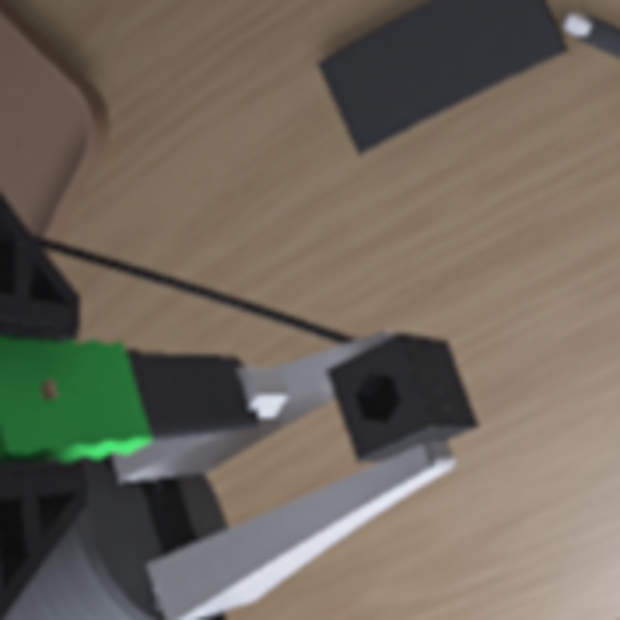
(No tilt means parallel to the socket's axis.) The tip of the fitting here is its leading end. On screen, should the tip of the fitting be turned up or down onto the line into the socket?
down
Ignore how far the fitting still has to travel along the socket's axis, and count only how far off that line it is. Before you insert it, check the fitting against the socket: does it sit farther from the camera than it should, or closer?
Farther
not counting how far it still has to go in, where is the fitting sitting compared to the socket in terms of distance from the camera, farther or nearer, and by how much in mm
farther, 7.9 mm
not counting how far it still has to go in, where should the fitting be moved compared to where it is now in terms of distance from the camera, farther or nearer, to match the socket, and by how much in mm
nearer, 7.9 mm
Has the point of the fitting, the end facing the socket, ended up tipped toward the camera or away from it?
Away from it
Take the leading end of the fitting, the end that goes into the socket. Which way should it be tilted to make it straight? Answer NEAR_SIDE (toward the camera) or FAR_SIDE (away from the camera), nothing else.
NEAR_SIDE
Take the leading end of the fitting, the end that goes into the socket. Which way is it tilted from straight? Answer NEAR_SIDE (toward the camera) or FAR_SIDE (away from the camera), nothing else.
FAR_SIDE
